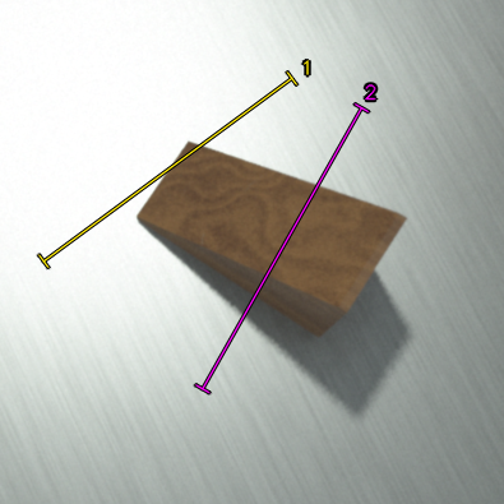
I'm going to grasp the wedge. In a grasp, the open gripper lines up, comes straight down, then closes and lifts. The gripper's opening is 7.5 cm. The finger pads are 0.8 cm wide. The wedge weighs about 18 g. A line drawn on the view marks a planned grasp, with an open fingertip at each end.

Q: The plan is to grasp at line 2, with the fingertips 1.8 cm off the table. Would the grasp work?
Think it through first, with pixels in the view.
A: Open fingertips: (202, 388) and (361, 107)
Way in: clear.
The fingers overlap it by 1.7 cm from their tips.
Width at the pads: 2.3 cm
Once gripped, the pads press on it head-on.
Weight: about 18 g
Center of mass: (284, 243), 0.0 cm horizontally from the middle of where it's gripped
The pads can hold that.
Answer: Yes
